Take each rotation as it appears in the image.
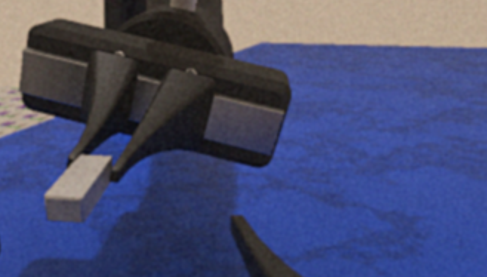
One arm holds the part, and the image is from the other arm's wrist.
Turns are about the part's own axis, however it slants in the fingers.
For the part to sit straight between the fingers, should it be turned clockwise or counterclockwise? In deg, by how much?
Clockwise, 13°
